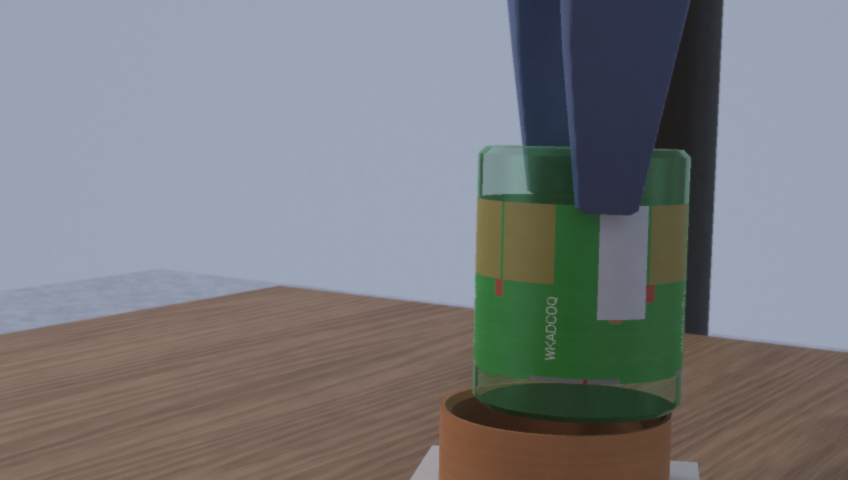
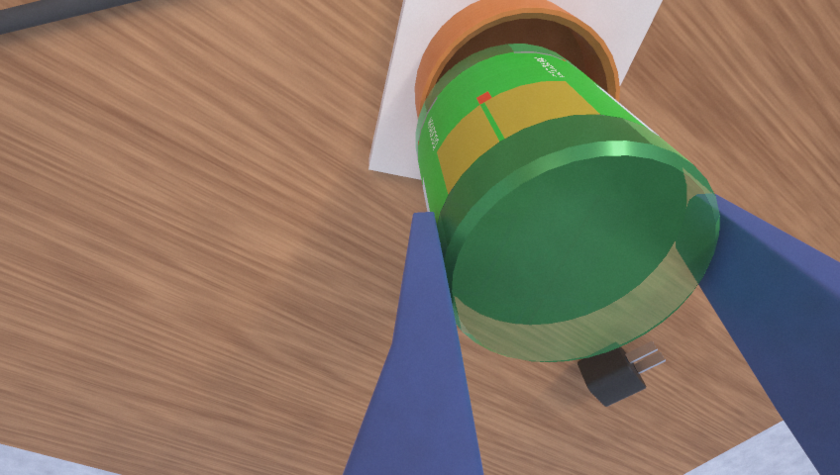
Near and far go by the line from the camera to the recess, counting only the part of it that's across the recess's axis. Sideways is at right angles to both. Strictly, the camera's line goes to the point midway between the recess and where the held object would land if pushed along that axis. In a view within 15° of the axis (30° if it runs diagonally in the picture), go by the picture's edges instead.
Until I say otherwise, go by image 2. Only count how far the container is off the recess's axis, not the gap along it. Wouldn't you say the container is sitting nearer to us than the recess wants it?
No
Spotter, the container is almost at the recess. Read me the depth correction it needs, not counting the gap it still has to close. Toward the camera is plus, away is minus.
+1.3 mm
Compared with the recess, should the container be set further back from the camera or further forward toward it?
Further forward
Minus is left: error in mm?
-7.5 mm
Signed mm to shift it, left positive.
-7.5 mm
